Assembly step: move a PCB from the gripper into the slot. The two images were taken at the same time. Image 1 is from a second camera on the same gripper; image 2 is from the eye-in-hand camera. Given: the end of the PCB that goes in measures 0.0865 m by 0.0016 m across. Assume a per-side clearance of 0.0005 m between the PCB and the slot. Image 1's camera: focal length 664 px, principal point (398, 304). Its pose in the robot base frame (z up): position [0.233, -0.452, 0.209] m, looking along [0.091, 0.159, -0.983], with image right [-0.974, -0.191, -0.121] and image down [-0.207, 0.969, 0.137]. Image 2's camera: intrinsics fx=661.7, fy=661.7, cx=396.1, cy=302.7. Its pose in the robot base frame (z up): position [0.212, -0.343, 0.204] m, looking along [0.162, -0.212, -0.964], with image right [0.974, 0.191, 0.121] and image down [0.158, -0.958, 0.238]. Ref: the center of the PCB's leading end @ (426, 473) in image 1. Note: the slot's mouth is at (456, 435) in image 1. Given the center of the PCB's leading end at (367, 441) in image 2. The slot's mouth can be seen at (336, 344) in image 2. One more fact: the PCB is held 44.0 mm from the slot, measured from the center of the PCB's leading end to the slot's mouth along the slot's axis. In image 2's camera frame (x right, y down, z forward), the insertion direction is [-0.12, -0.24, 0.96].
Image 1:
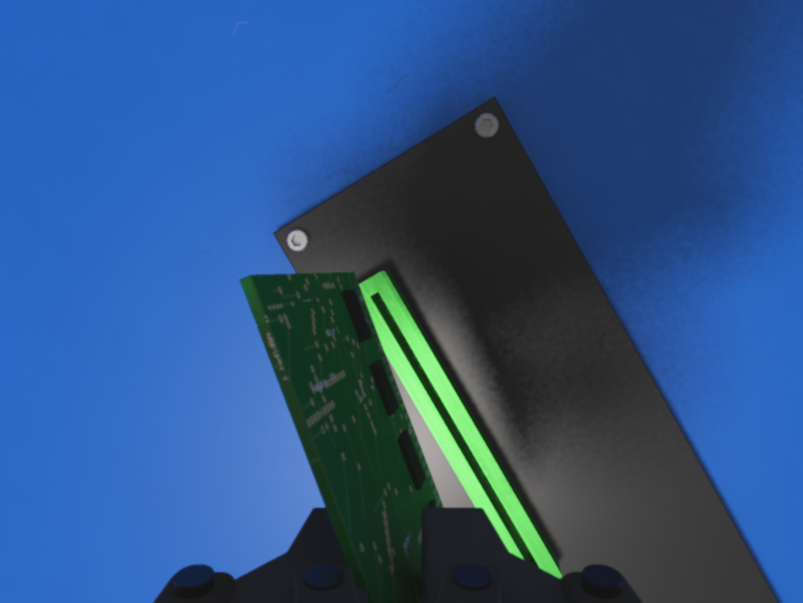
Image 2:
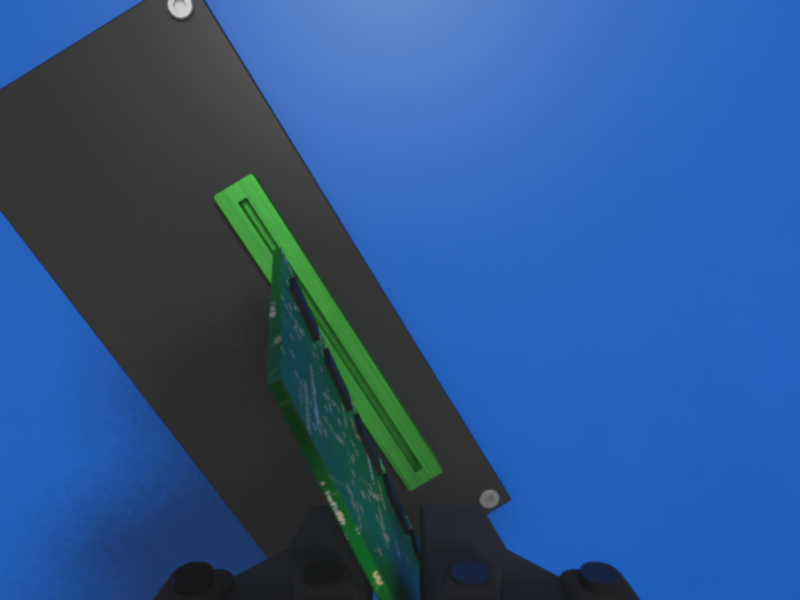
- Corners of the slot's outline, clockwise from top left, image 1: (372, 300), (380, 295), (539, 566), (530, 570)
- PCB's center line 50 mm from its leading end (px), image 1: (380, 592)
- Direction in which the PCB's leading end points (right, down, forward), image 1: [0.16, -0.05, 0.99]
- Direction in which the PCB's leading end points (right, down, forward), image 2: [-0.16, -0.32, 0.93]
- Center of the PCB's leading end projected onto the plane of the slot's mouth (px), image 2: (354, 368)
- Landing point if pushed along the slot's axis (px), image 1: (439, 409)

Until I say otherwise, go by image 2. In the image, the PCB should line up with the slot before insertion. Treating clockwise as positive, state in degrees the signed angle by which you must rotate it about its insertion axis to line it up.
-8.6°

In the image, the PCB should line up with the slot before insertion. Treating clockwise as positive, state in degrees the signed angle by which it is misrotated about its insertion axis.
+8.6°

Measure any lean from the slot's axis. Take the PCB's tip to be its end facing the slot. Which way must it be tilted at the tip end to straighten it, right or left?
right

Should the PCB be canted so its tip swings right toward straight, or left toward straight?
Right

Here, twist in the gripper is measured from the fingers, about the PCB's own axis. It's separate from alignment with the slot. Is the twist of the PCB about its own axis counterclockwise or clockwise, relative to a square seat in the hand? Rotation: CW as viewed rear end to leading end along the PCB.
Counterclockwise

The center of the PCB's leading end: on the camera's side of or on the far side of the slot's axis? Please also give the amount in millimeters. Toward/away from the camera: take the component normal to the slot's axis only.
Far side, 7 mm

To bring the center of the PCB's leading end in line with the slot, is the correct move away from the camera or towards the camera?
Towards

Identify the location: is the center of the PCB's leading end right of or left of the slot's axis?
Right

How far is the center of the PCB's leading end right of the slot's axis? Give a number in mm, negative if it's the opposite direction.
4

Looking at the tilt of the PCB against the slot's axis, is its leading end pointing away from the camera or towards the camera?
Towards

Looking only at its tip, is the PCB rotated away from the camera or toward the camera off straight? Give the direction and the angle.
Toward the camera, 5.0°

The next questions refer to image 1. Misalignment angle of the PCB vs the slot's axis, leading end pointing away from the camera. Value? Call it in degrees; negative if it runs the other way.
4.4

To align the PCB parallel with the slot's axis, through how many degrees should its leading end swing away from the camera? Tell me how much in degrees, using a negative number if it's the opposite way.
-4.4
